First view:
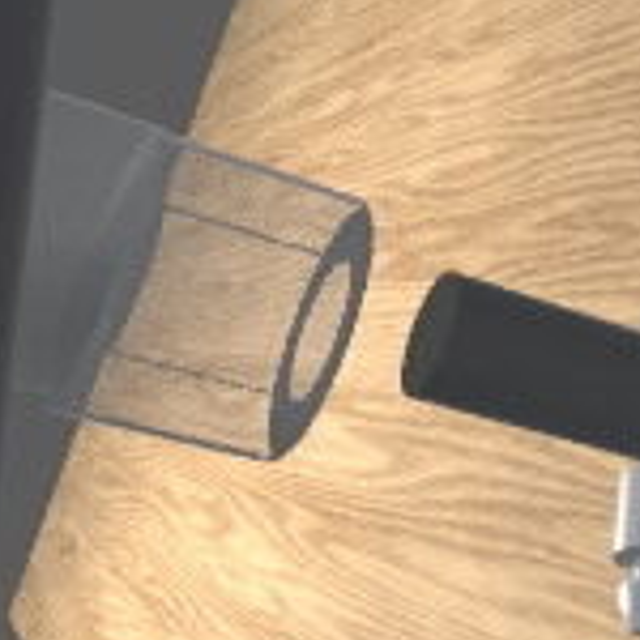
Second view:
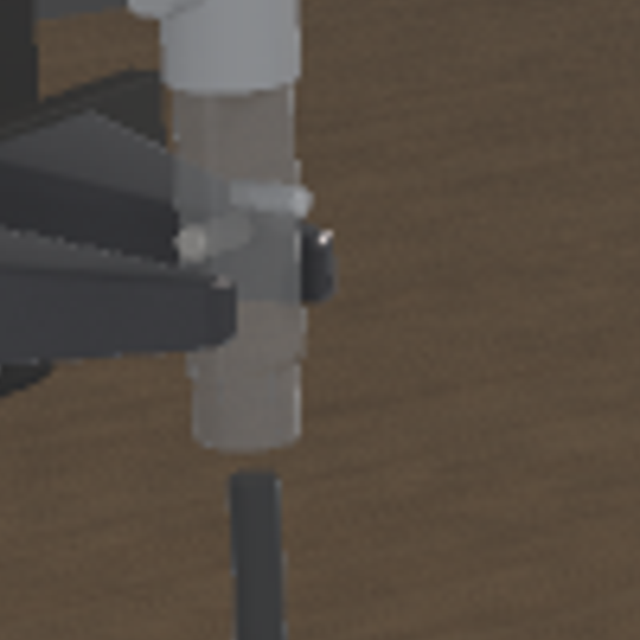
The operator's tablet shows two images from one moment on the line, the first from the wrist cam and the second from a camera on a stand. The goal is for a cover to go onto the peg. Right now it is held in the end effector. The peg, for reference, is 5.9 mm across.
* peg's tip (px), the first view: [429, 333]
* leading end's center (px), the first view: [319, 330]
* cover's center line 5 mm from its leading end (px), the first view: [198, 295]
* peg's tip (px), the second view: [253, 477]
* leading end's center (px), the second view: [248, 437]
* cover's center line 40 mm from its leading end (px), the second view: [233, 97]
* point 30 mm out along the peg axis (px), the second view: [241, 223]
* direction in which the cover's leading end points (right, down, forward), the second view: [0.01, 0.98, 0.21]
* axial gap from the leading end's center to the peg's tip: 4.4 mm
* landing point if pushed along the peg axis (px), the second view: [250, 474]
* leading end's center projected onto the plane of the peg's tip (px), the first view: [419, 359]

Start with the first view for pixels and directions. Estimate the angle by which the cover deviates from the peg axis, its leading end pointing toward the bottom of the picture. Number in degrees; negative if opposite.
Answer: 0

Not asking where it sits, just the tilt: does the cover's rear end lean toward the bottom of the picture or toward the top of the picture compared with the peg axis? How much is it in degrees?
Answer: 0 degrees

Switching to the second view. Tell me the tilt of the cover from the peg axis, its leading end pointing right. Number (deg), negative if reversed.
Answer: 0
